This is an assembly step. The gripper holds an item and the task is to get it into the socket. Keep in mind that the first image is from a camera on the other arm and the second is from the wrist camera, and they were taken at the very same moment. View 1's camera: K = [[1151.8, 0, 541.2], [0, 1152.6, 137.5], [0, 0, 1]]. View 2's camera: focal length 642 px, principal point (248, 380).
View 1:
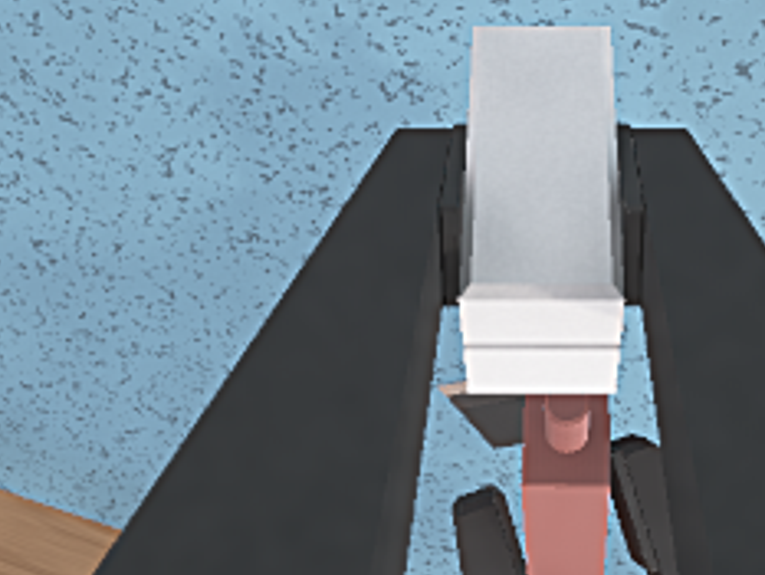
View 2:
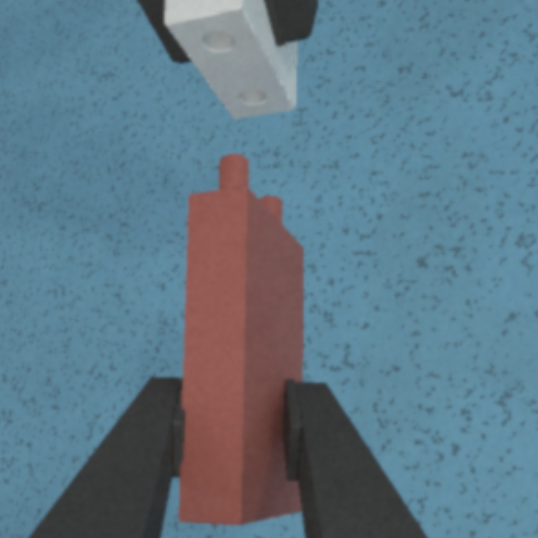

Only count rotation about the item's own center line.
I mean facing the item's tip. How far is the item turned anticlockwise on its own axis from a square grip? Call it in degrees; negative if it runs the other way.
-23
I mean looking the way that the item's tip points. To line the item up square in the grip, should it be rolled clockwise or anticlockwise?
clockwise
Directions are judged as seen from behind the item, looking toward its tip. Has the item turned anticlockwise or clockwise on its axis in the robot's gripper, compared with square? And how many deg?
anticlockwise, 23 degrees
